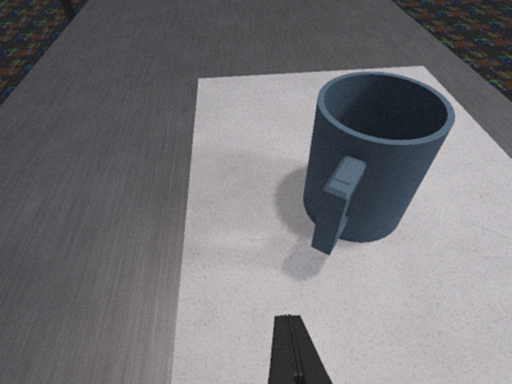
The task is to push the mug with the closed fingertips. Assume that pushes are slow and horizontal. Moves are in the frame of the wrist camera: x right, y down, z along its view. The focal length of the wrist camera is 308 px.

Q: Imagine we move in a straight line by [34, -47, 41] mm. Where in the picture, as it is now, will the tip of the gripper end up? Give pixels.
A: [346, 196]

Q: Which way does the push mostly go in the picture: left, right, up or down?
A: up

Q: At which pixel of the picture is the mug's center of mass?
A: [359, 172]

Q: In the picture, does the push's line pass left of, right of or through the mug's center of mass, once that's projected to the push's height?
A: Through it

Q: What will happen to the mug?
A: It slides along with almost no turn.

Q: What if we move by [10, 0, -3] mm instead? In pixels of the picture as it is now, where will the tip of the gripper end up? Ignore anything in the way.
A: [317, 327]

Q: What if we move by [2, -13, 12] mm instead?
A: [289, 279]

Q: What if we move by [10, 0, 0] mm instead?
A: [313, 323]

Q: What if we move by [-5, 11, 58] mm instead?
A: [267, 299]

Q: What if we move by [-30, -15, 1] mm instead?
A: [205, 281]

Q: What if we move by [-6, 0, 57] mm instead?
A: [266, 280]

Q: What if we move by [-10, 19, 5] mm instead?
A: [259, 368]
